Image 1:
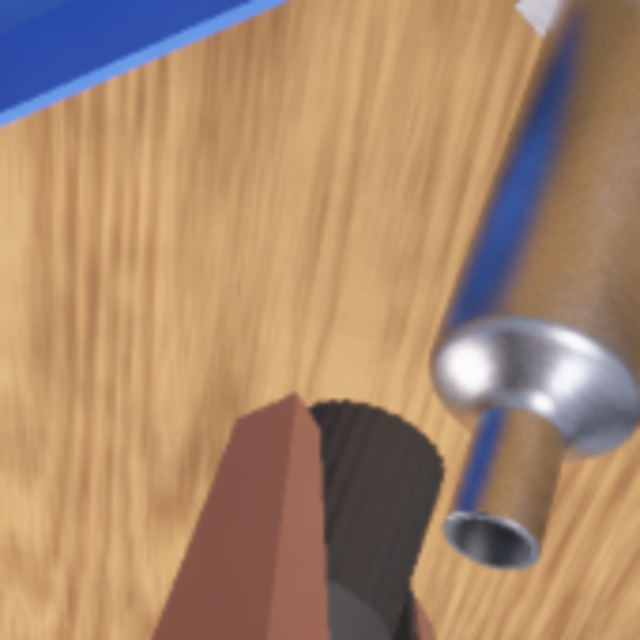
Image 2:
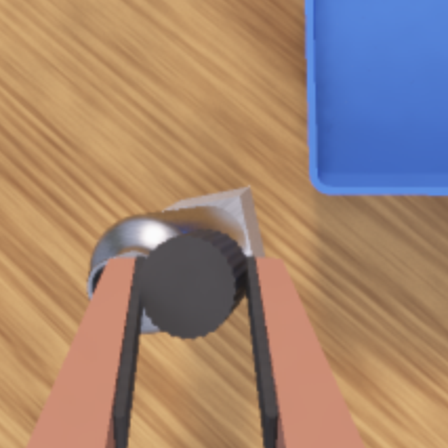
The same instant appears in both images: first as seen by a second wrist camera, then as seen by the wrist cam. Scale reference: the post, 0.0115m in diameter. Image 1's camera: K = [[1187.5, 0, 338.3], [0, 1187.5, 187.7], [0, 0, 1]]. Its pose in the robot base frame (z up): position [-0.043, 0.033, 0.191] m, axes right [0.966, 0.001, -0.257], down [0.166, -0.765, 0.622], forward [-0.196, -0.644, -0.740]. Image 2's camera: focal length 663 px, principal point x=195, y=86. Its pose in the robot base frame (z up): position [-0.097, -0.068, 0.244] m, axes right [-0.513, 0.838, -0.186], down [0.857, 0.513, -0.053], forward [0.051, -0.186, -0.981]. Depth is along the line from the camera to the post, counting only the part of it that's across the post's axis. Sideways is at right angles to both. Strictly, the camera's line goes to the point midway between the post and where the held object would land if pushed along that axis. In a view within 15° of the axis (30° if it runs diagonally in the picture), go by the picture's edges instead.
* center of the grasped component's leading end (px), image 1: x=369, y=450
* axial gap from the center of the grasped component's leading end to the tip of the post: 2.1 mm
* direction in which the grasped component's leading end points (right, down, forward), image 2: [0.21, 0.15, 0.97]
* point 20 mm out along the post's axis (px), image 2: x=75, y=303
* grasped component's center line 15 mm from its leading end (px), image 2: x=191, y=283
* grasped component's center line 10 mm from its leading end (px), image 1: x=339, y=529
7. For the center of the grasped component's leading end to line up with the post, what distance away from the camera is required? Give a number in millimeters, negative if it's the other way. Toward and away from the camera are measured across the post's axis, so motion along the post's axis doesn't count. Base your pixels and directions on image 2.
19.6
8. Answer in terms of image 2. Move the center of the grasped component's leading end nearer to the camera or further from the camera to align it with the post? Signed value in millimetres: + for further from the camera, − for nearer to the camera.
19.6
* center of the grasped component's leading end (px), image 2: x=207, y=272
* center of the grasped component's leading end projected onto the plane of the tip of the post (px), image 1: x=375, y=435
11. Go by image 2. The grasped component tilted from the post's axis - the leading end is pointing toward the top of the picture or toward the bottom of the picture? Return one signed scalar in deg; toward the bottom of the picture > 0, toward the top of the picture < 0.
0
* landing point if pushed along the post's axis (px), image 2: x=209, y=271
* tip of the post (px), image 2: x=112, y=287
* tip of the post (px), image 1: x=490, y=543
